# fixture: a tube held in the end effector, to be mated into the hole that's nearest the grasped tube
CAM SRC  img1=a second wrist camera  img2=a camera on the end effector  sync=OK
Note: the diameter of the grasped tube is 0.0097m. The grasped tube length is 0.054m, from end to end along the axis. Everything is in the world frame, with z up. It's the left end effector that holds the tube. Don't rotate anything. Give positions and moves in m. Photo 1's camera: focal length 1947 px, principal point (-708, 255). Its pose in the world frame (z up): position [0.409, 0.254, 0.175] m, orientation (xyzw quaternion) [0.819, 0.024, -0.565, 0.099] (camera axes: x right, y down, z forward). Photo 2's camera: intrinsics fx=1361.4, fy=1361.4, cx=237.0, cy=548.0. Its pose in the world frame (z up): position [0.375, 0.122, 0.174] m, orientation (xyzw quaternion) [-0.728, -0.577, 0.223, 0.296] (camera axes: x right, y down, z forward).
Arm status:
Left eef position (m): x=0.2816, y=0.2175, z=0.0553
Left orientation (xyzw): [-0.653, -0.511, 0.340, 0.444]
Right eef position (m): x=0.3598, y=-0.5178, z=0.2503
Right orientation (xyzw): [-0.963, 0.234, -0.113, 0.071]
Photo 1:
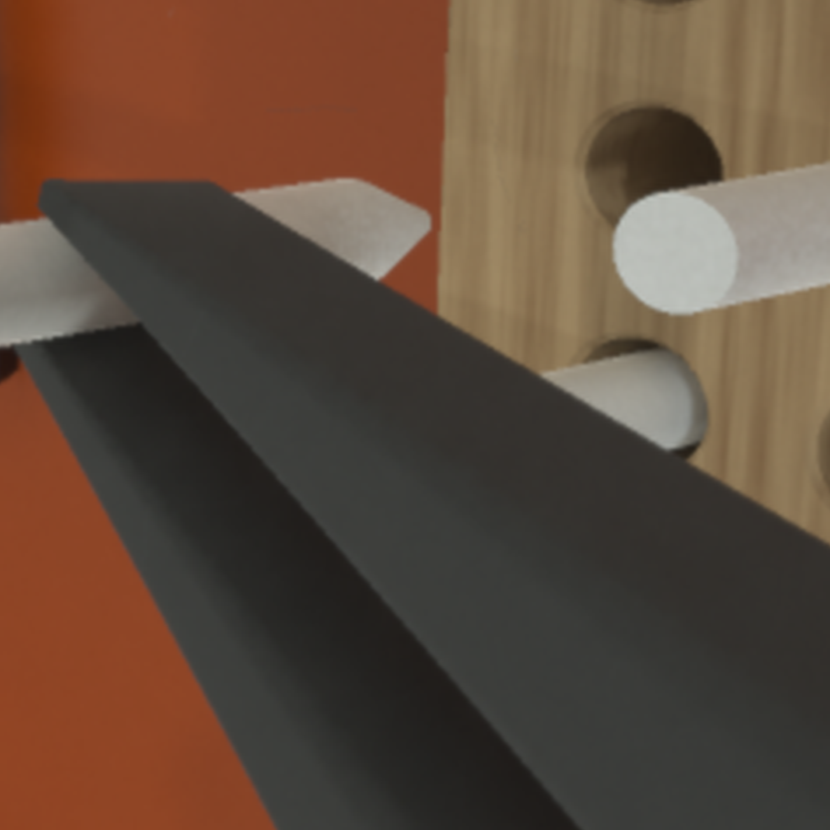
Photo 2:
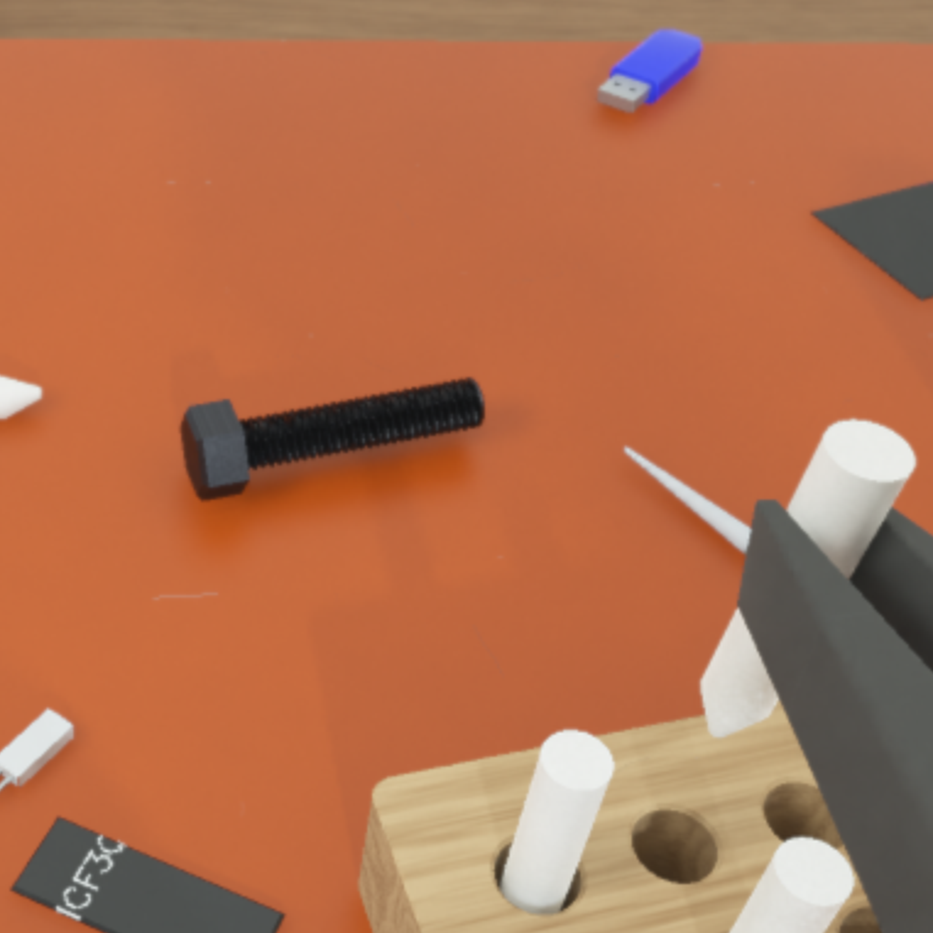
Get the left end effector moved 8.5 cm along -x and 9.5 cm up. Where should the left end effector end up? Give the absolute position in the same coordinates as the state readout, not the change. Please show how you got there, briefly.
Now at x=0.2816, y=0.2175, z=0.0553
Move by x=-0.0850, y=0.0000, z=0.0950
x: 0.2816 - 0.0850 = 0.1966
y: 0.2175 + 0.0000 = 0.2175
z: 0.0553 + 0.0950 = 0.1503
=> x=0.1966, y=0.2175, z=0.1503
